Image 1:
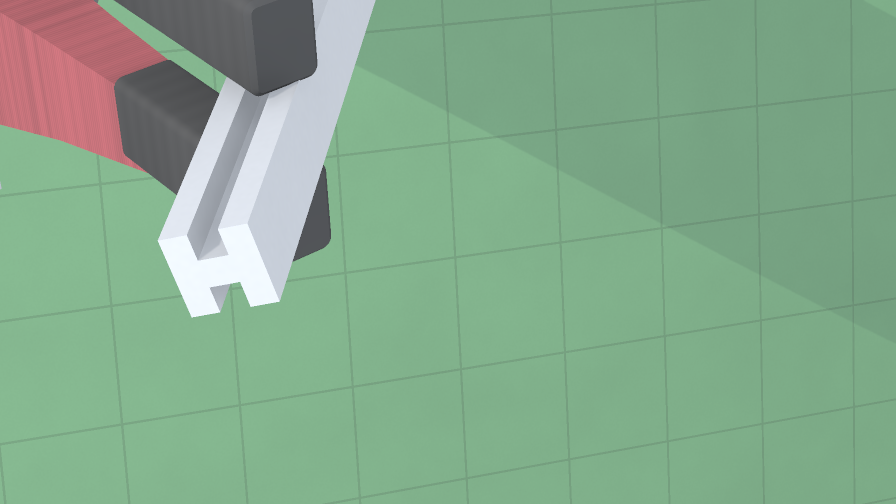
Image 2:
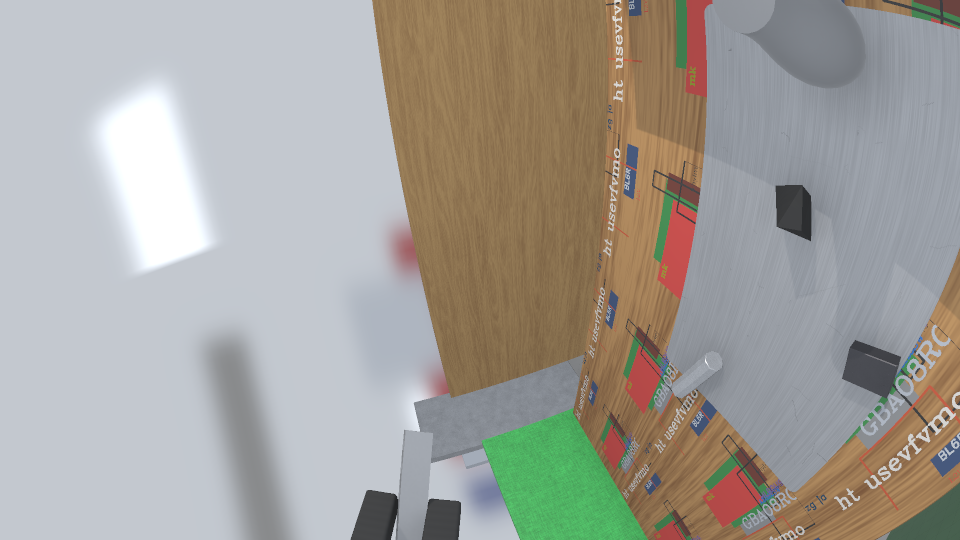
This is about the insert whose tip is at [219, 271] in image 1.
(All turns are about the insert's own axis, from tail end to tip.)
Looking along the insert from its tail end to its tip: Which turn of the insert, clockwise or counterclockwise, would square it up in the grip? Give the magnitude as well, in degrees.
15° counterclockwise
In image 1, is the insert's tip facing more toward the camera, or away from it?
toward
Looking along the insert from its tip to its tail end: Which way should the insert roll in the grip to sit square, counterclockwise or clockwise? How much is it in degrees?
15° clockwise
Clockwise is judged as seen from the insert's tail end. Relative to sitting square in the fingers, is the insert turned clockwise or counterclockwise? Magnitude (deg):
15° clockwise
